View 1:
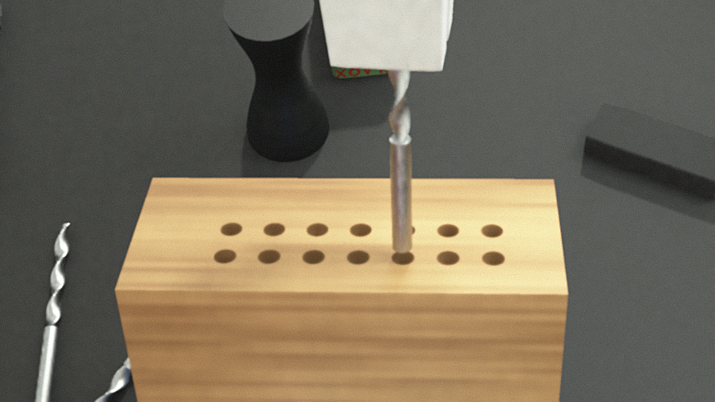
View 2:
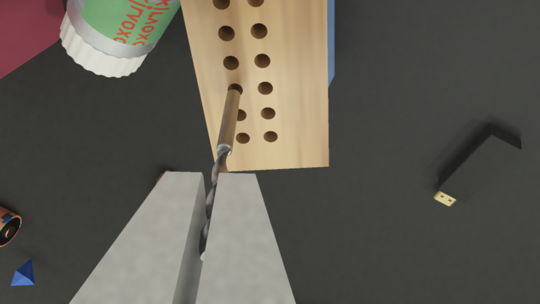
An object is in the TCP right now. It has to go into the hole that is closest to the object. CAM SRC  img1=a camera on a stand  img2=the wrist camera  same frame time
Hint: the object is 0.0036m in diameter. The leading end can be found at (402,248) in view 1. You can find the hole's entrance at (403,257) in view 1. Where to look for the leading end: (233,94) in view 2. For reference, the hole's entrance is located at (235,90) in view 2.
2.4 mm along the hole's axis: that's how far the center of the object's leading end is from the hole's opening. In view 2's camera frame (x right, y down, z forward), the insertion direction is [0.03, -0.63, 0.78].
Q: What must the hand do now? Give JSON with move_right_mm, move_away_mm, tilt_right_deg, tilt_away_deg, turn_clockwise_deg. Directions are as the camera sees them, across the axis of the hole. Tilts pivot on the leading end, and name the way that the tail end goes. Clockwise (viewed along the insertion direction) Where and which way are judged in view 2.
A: {"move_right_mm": 0.2, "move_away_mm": 0.0, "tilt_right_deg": 0, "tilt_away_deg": 0, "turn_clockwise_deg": 0}
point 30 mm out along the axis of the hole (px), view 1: (400,115)
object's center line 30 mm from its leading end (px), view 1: (399,103)
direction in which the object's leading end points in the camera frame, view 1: [0.04, 0.81, 0.59]
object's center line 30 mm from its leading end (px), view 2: (220,170)
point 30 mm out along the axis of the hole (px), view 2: (223,163)
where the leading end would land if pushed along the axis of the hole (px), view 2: (234,89)
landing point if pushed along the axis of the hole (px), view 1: (402,258)
